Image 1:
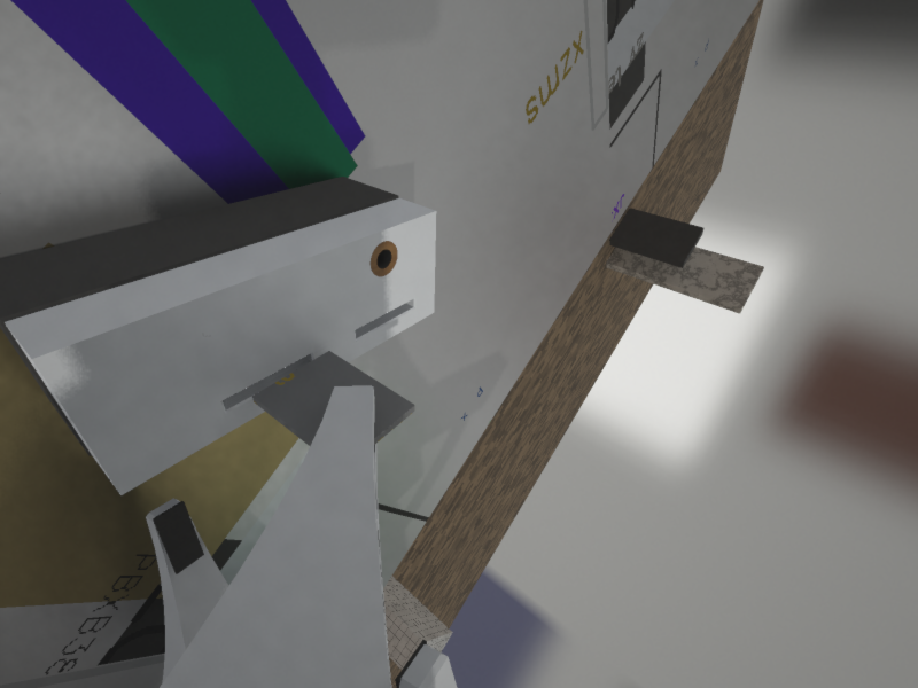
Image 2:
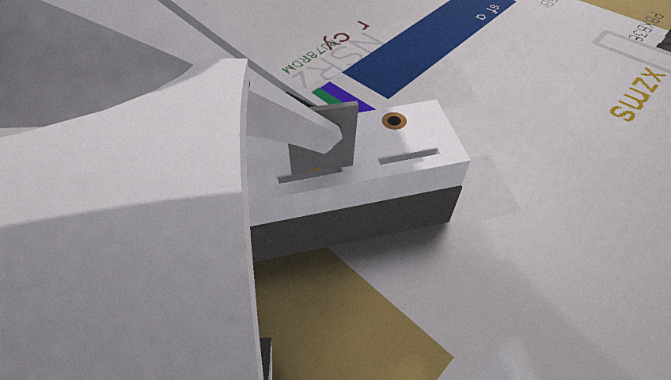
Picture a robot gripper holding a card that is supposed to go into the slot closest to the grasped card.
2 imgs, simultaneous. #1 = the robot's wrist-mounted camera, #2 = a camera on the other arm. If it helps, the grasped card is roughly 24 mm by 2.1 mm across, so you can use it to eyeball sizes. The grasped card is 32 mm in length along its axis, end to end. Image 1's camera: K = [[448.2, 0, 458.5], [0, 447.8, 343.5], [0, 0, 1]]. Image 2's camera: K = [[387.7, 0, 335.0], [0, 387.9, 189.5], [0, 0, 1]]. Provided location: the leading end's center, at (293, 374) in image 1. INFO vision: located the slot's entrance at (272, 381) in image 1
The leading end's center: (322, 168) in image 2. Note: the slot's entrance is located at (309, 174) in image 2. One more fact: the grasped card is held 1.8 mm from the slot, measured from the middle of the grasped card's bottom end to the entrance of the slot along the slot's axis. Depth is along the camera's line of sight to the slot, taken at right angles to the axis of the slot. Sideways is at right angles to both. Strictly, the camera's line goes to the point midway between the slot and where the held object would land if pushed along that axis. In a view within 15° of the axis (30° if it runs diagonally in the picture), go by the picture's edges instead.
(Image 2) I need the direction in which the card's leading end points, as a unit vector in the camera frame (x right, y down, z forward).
[-0.02, 0.57, 0.82]
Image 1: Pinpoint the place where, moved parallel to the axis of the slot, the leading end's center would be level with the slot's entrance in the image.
(289, 371)
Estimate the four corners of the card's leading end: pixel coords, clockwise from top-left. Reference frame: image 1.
(251, 395), (328, 350), (329, 356), (253, 401)
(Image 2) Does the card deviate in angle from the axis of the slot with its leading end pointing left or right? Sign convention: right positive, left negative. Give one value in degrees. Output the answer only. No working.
-2.9
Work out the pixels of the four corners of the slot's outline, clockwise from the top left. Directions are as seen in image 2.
(277, 176), (339, 165), (341, 171), (278, 183)
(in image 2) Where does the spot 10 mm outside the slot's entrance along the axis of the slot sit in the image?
(307, 156)
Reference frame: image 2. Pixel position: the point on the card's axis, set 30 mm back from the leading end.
(321, 111)
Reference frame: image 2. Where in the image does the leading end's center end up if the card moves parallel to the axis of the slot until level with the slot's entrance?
(322, 171)
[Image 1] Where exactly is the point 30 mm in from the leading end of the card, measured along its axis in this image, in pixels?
(375, 432)
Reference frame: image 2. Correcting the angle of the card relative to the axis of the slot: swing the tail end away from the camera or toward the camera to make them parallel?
away
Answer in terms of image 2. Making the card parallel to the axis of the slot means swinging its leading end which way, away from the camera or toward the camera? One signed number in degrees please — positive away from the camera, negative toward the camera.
-2.6
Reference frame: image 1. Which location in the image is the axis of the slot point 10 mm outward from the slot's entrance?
(295, 399)
